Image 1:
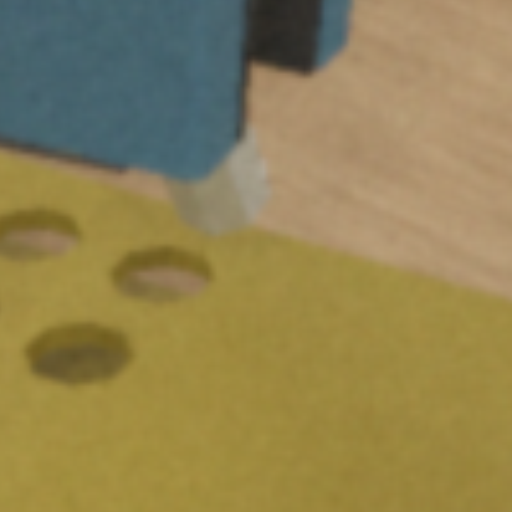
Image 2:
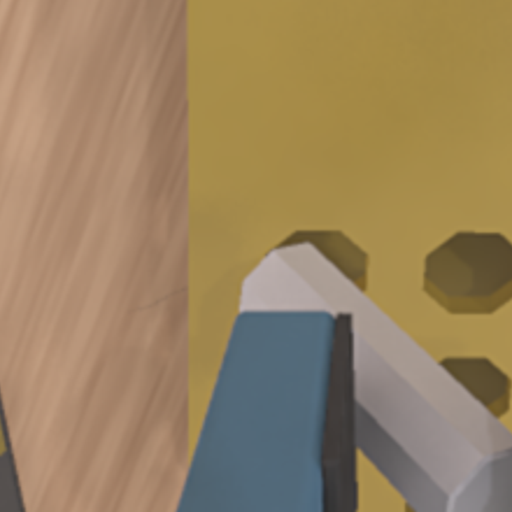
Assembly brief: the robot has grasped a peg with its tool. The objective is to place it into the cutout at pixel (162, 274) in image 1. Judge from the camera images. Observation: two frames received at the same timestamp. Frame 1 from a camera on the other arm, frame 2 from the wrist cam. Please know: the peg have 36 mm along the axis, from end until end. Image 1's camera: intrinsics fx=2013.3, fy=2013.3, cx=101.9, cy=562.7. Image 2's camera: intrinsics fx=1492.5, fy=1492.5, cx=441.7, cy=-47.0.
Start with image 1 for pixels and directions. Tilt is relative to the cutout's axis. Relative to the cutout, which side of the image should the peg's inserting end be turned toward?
Left
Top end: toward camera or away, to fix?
away
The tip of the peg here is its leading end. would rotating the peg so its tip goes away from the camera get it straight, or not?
no
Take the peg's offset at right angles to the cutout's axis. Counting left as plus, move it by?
7 mm
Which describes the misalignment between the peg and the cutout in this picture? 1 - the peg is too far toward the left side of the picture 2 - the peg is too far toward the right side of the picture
2
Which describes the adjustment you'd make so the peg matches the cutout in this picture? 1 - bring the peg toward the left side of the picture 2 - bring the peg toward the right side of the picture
1
